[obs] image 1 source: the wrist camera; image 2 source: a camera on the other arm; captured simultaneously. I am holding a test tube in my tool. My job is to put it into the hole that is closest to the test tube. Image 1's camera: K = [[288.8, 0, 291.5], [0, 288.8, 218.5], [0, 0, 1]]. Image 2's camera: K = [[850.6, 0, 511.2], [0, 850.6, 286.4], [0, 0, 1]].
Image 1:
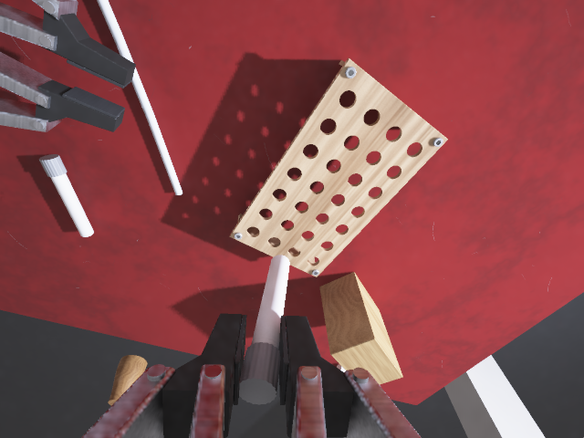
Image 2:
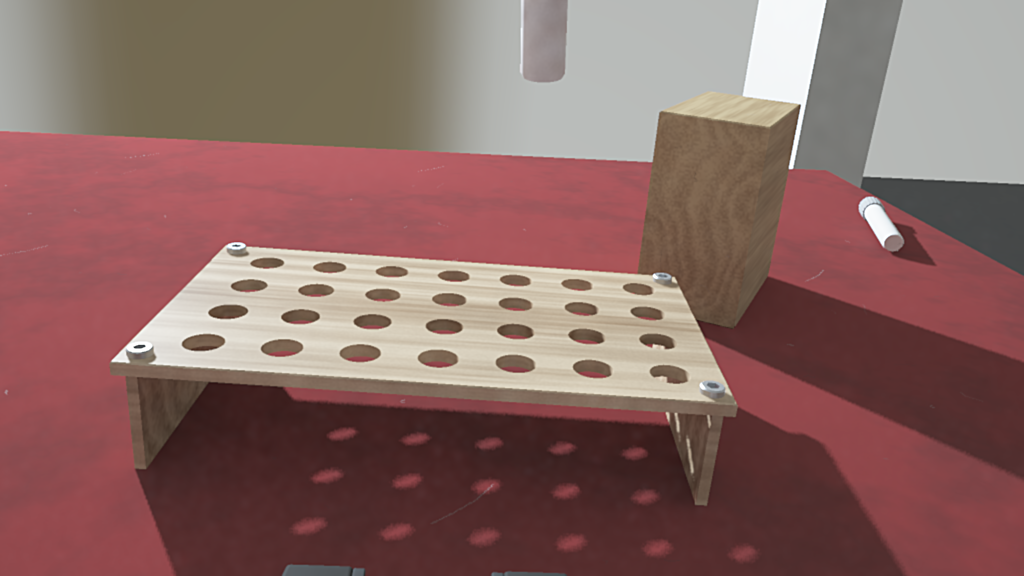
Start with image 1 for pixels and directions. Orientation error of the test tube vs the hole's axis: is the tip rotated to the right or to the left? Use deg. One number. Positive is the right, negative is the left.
6

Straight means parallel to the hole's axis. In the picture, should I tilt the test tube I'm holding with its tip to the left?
Yes

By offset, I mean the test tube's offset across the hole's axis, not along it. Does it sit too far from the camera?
Yes.

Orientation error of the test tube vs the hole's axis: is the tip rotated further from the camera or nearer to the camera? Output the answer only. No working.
Further

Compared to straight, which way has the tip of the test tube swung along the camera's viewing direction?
Away from the camera
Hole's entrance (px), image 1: [279, 195]
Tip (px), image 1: [280, 262]
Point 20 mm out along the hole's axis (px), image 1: [279, 208]
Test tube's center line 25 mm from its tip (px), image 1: [275, 291]
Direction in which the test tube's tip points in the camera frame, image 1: [0.07, -0.42, 0.90]
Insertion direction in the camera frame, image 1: [-0.04, -0.55, 0.83]
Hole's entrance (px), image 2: [515, 363]
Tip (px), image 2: [542, 76]
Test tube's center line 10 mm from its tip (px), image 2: [543, 33]
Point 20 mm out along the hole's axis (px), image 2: [521, 294]
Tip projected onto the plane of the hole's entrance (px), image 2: [518, 362]
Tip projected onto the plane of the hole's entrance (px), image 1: [279, 196]
